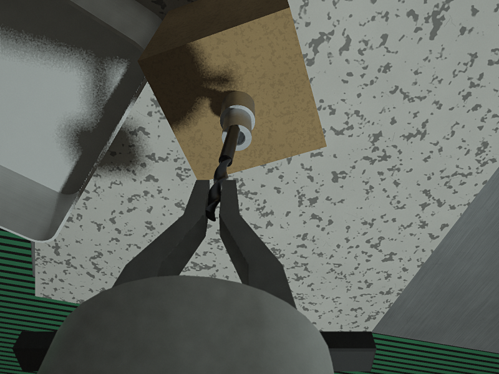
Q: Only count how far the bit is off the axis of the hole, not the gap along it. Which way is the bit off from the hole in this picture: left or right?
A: left
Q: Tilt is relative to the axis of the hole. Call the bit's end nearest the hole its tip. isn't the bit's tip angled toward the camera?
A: no
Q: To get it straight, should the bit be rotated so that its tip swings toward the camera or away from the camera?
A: Toward the camera
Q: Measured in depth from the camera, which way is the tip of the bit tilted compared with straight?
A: Away from the camera
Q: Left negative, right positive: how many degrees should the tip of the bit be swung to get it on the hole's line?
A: -6°
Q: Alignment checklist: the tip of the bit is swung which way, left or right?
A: right
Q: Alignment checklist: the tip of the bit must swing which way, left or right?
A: left
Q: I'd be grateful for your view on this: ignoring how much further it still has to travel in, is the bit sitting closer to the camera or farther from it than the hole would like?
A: closer
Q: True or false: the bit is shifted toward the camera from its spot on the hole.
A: True
